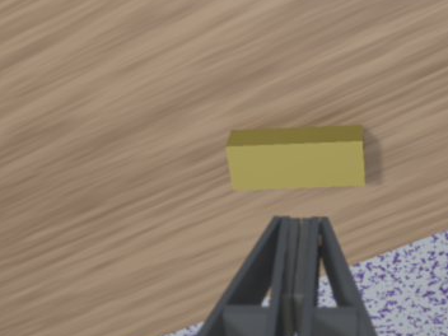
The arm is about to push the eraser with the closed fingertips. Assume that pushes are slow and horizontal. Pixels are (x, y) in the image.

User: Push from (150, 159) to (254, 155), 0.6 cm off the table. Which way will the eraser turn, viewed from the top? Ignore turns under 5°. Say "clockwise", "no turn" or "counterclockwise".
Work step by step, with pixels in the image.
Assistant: In the image, it goes mostly right.
The center of mass is at (297, 157).
The push's line passes through the center of mass.
Pushing right, through the center of mass, slides it with almost no turn.
Answer: no turn
